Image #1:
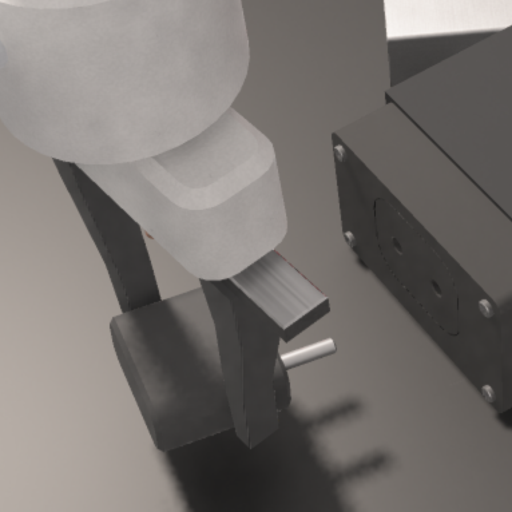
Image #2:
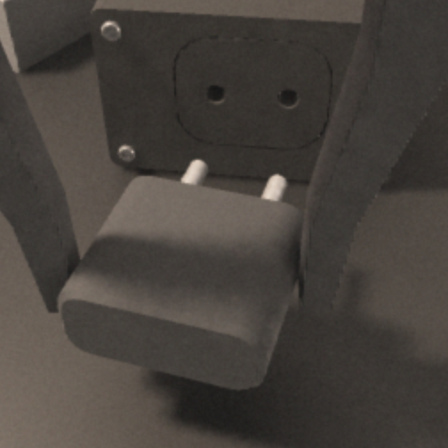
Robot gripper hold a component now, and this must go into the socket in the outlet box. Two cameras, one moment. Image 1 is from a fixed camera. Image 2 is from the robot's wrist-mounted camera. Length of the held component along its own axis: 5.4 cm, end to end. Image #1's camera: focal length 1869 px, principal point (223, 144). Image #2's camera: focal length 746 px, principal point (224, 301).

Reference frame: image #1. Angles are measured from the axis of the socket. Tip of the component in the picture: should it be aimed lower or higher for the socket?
higher
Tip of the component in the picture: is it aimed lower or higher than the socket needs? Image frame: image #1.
lower
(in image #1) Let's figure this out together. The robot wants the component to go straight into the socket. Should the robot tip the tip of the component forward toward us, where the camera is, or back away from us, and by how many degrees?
Back away from us, 4 degrees.
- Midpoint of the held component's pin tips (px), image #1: (320, 319)
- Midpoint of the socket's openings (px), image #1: (416, 266)
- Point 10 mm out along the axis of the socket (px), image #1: (386, 283)
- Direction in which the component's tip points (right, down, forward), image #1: [0.93, -0.30, 0.19]
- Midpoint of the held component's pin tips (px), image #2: (238, 174)
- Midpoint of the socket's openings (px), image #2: (251, 96)
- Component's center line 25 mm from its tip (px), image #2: (205, 243)
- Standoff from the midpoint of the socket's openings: 31.5 mm
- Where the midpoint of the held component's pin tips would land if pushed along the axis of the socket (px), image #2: (251, 96)
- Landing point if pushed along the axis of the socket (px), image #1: (416, 266)
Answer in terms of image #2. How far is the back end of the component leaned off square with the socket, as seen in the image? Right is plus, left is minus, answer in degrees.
-10°
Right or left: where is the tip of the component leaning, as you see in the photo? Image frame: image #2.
right
